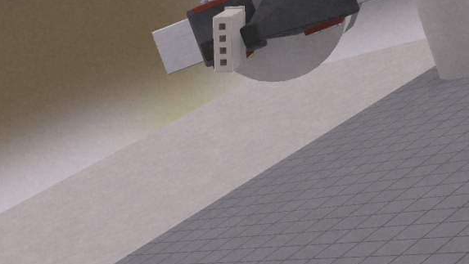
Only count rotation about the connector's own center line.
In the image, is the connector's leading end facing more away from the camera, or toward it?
Toward
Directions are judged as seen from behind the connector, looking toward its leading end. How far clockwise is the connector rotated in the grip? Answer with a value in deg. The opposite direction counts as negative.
-19
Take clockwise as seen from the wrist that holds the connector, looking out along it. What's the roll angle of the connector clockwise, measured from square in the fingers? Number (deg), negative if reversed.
-19
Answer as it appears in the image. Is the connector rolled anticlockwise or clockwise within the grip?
Clockwise
